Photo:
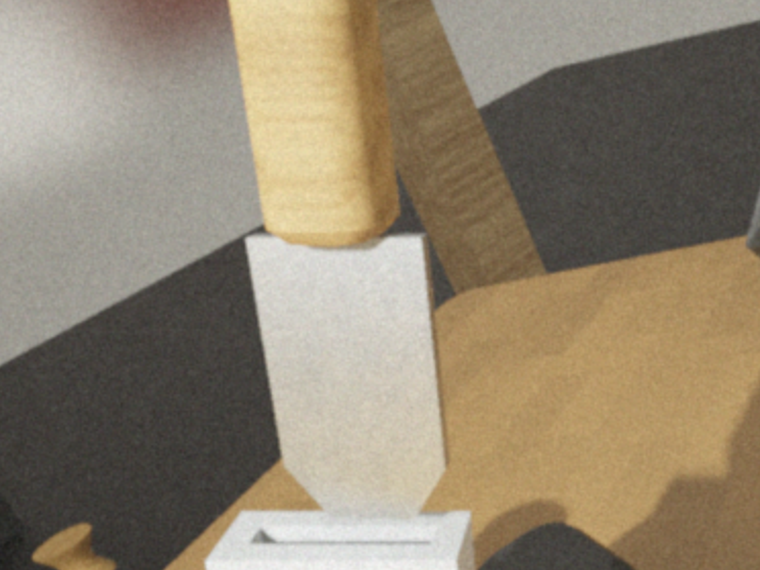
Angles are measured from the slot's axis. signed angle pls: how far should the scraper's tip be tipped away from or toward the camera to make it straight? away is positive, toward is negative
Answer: +2.4°
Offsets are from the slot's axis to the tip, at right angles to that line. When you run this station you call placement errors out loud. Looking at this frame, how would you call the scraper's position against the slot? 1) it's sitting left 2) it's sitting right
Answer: 2
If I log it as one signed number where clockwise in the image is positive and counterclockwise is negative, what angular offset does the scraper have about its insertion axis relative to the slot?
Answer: 6.5°
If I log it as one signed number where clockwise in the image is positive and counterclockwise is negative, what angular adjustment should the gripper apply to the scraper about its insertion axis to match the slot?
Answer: -6.5°
